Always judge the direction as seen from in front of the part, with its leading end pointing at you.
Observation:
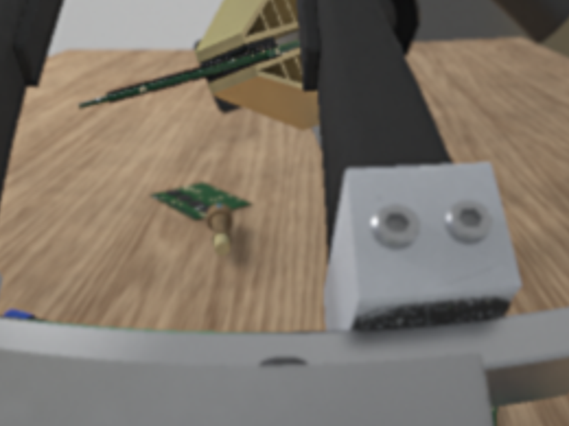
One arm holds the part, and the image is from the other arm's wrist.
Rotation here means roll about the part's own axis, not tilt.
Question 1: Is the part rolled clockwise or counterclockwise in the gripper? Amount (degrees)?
6 deg clockwise
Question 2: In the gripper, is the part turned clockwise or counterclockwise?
clockwise
